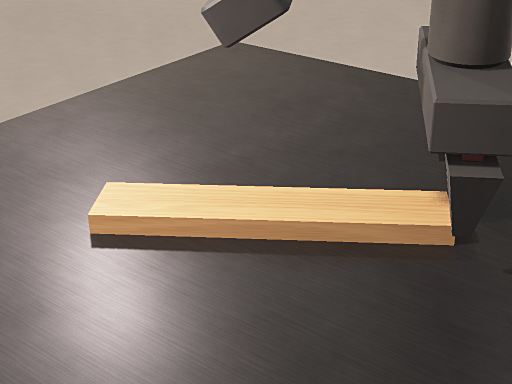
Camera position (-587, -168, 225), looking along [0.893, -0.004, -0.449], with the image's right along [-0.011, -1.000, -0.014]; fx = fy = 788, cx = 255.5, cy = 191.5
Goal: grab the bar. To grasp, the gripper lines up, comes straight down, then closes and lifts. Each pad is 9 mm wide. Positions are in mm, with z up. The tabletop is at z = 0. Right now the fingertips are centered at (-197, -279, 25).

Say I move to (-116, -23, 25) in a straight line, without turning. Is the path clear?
Yes.
